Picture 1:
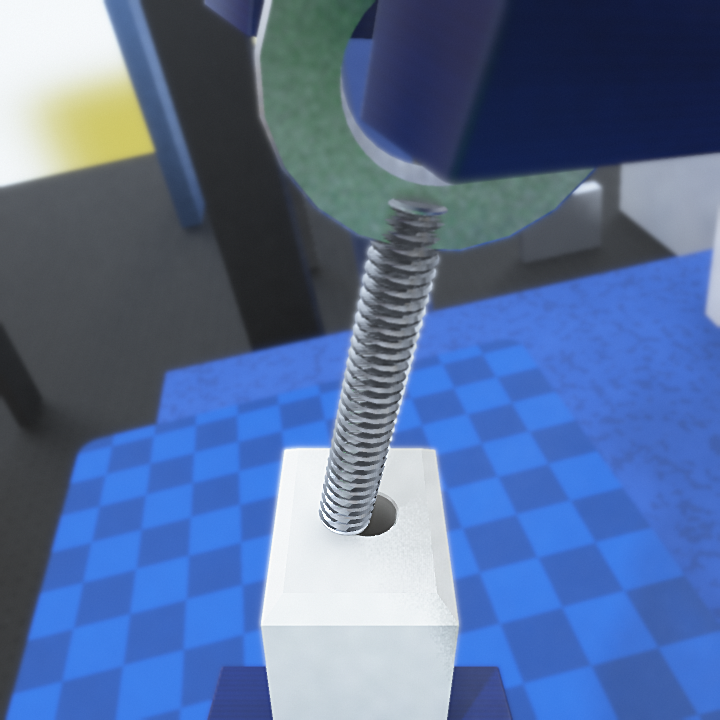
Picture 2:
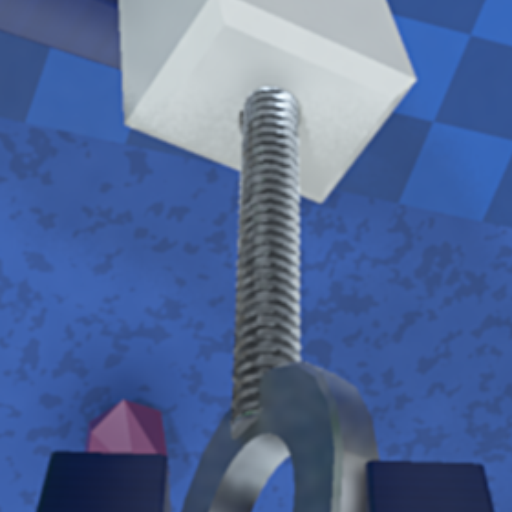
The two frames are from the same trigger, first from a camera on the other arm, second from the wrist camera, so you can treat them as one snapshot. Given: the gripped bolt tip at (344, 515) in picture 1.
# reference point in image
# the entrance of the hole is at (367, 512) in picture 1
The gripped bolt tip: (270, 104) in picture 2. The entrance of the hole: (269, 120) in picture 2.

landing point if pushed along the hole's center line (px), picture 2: (269, 97)
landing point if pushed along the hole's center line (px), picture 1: (344, 523)
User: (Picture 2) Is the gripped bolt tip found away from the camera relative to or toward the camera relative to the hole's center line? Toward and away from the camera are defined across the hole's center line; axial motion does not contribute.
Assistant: toward
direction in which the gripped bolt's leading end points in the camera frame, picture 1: [-0.16, 0.78, 0.61]
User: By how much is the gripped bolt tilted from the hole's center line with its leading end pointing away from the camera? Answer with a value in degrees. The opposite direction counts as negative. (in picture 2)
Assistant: -4
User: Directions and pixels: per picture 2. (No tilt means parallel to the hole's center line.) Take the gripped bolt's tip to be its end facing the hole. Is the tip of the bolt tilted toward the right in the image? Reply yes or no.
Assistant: yes
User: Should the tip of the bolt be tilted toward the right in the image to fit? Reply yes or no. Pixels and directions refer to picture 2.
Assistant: no
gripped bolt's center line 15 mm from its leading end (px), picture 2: (268, 275)
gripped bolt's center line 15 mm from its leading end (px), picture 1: (380, 356)
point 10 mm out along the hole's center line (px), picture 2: (289, 215)
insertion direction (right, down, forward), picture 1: [0.00, 0.83, 0.56]
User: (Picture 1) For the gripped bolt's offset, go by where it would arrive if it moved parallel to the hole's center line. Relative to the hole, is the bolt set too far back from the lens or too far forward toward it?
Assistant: Too far forward toward the lens, 1.1 mm.
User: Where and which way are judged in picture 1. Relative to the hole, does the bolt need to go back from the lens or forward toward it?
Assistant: Back from the lens, 1.1 mm.
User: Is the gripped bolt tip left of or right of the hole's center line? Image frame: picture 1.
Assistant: left
